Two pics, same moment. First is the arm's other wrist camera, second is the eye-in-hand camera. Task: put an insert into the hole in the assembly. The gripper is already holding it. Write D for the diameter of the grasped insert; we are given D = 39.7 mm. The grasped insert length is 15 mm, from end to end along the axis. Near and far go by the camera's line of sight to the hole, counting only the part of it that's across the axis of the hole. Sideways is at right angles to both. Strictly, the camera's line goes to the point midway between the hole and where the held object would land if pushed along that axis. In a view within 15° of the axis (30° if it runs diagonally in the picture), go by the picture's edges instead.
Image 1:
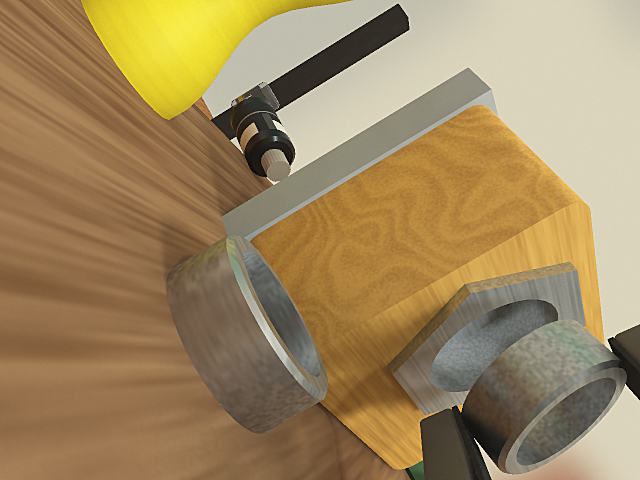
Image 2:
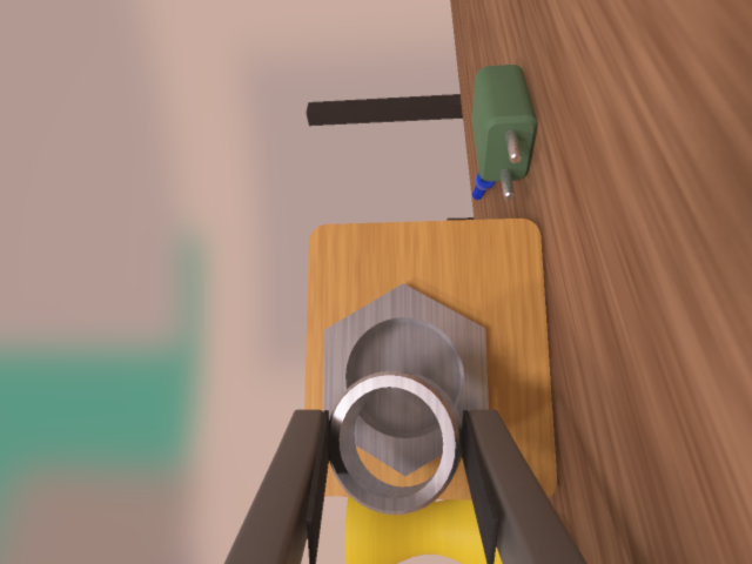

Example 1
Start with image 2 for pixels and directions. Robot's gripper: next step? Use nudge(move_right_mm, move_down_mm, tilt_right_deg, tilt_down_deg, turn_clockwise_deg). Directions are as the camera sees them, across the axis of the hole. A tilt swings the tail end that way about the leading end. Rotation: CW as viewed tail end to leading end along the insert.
nudge(0.5, -18.0, 9, 1, 0)

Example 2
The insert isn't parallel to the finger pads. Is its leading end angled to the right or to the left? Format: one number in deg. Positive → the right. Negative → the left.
15

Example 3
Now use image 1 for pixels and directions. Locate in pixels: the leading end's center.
[523, 377]

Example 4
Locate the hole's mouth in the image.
[494, 348]

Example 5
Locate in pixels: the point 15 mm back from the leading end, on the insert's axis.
[566, 422]

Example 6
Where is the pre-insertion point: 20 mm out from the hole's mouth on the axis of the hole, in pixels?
[532, 404]

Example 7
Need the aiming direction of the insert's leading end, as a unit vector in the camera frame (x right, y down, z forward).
[-0.46, -0.58, 0.67]

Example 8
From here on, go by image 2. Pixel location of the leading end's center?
[400, 435]

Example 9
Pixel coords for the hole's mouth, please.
[404, 376]

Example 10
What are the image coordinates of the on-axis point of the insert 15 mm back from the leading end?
[390, 441]

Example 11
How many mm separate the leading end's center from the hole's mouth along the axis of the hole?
19.5 mm

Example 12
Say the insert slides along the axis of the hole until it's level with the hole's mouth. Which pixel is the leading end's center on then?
[403, 428]

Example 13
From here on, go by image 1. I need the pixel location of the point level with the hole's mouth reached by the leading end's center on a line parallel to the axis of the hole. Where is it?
[484, 320]
